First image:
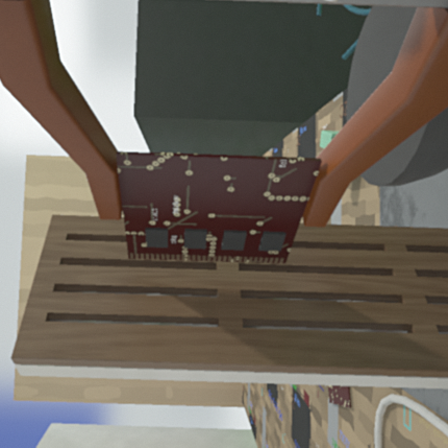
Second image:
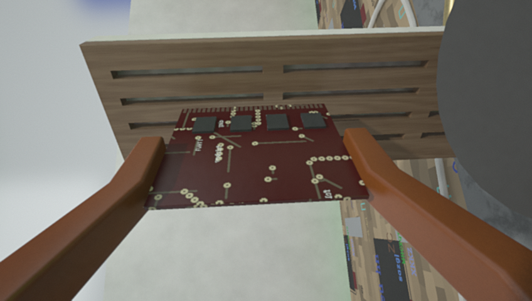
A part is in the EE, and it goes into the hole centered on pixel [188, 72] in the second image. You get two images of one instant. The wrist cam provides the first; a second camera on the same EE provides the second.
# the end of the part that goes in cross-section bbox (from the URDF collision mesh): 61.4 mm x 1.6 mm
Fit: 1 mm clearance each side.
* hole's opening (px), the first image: (141, 239)
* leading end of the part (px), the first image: (207, 259)
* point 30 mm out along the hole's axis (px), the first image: (138, 190)
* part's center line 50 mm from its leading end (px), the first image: (217, 169)
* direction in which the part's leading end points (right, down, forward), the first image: [-0.03, 0.66, 0.75]
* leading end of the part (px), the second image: (254, 107)
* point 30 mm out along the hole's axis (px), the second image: (172, 102)
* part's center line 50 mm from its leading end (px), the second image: (257, 188)
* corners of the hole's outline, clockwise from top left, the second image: (110, 70), (262, 65), (263, 74), (113, 79)
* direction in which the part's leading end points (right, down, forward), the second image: [-0.06, -0.59, 0.80]
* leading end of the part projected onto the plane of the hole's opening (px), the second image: (253, 100)
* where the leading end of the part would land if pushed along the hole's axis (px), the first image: (205, 269)
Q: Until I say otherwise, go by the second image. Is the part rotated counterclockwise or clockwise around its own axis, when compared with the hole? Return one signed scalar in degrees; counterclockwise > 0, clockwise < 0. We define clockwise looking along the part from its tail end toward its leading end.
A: 0.0
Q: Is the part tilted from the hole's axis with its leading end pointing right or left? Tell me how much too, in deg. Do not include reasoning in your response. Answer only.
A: left, 0.4 degrees
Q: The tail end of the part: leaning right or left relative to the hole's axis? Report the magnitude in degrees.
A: right, 0.4 degrees
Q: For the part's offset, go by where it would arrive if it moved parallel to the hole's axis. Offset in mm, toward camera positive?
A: -6 mm
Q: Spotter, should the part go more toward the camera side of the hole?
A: Yes
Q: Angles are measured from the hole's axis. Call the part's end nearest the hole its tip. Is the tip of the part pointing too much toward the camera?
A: Yes
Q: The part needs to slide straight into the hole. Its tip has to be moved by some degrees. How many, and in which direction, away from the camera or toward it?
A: 1.6 degrees, away from the camera.
